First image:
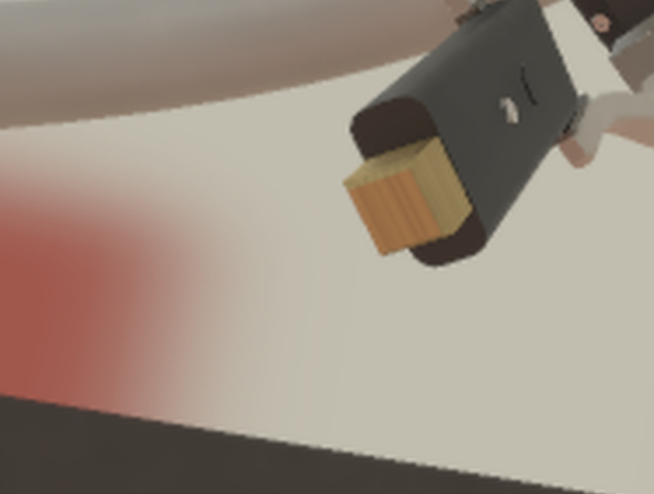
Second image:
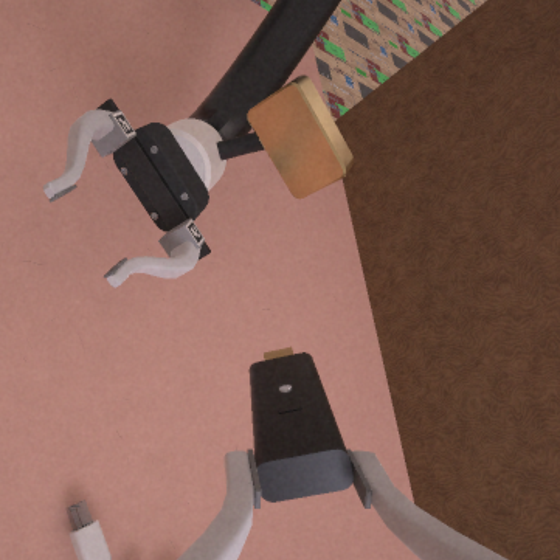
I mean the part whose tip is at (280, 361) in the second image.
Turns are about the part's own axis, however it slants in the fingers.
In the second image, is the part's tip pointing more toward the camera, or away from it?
Away
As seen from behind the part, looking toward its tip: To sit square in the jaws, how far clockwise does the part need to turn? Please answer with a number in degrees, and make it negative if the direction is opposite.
14
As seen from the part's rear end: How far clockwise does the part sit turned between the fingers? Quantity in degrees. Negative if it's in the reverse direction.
-14
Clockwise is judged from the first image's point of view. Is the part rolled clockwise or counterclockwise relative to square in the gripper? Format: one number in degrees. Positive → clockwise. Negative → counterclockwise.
14
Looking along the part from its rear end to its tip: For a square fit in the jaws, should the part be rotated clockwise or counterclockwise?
Clockwise
